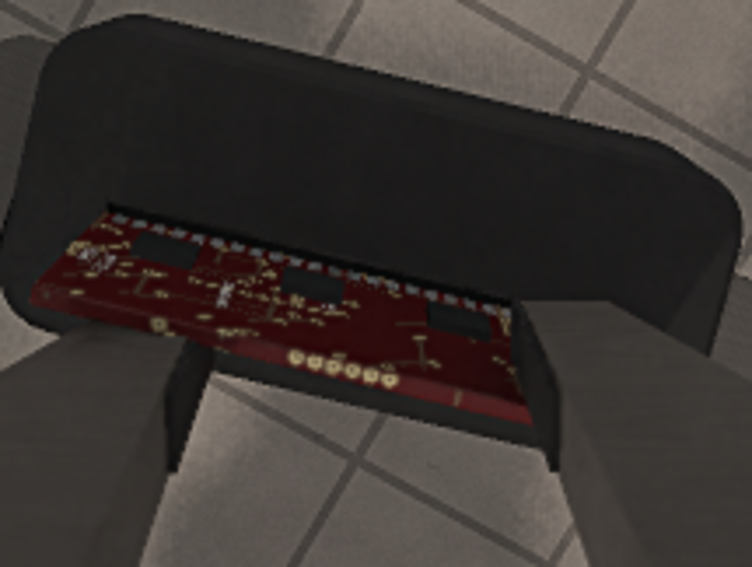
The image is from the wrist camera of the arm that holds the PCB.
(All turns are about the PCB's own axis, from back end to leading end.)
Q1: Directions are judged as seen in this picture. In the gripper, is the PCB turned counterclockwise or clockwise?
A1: clockwise
